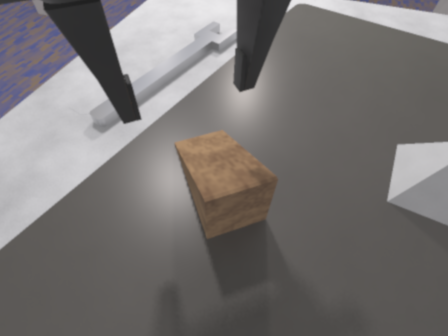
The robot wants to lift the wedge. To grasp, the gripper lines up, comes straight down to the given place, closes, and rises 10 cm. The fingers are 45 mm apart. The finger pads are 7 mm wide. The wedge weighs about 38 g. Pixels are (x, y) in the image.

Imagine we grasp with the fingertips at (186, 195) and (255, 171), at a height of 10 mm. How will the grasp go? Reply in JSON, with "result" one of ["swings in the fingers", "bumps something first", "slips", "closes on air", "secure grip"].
{"result": "secure grip"}
